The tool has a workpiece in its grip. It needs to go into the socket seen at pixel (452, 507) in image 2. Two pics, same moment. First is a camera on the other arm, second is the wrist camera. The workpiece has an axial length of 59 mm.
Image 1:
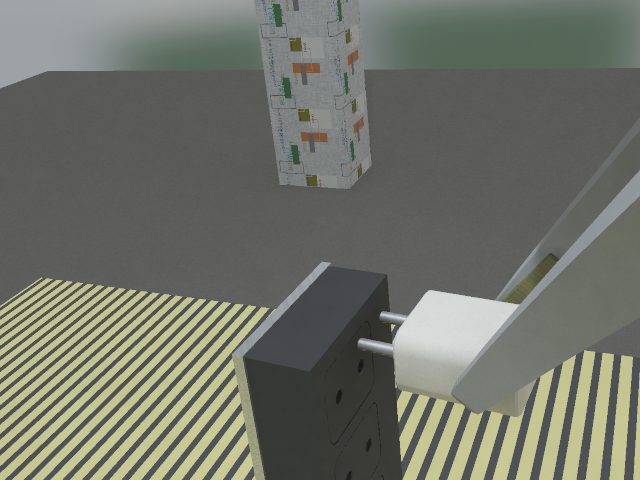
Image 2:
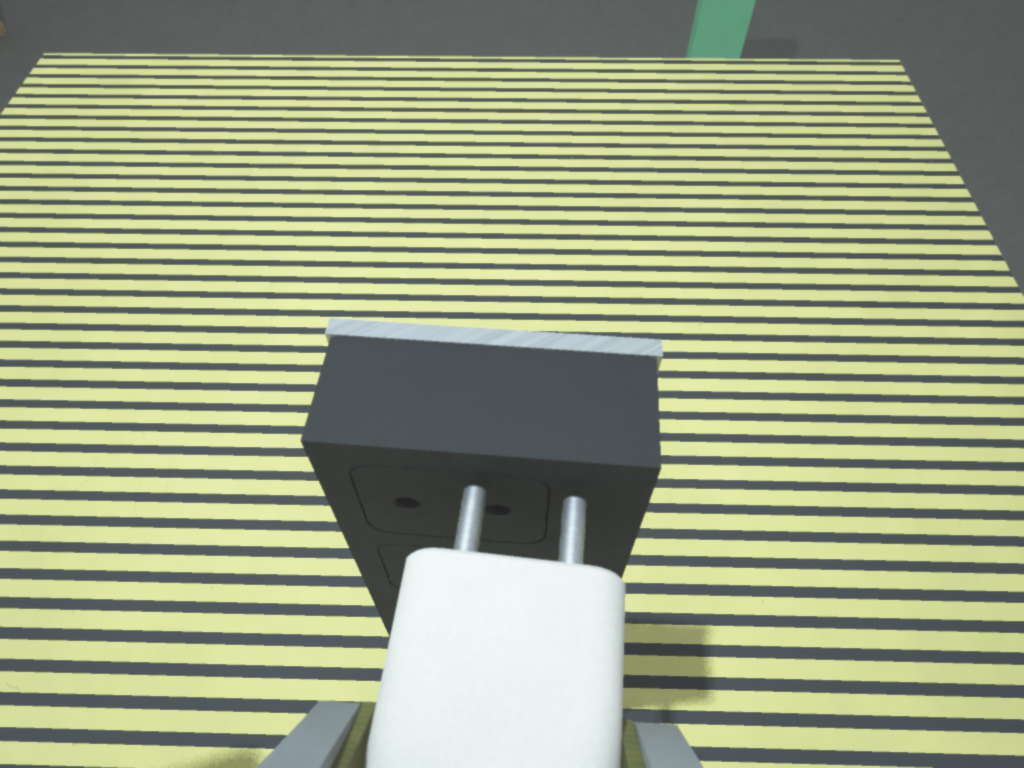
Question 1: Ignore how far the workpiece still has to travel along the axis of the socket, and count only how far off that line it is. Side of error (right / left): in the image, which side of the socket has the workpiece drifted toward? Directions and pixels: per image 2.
Right
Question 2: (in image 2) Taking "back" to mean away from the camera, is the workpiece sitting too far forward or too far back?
too far forward
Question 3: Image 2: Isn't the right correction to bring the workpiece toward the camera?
No
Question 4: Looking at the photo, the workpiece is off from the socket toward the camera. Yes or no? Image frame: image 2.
Yes
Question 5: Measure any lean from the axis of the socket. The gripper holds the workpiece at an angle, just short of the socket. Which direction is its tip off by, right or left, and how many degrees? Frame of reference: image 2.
Right, 2 degrees
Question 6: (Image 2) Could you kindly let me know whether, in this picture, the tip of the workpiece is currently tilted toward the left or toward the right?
The tip is tilted toward the right.
